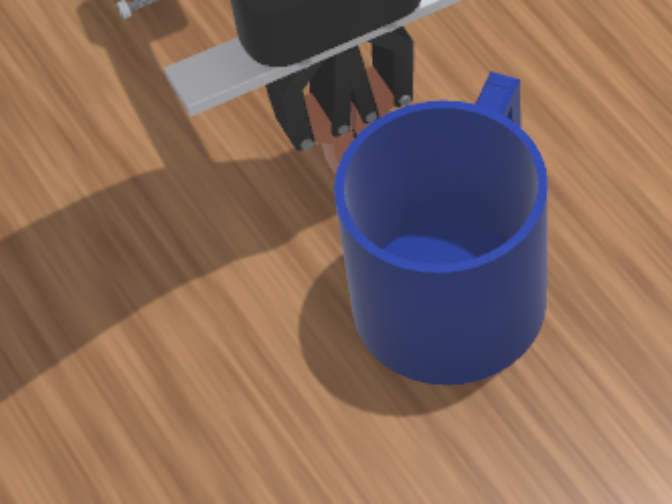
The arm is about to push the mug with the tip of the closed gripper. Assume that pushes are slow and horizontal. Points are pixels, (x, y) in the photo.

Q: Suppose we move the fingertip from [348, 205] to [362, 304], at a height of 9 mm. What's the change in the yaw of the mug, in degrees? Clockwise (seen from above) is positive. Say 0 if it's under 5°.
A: -27
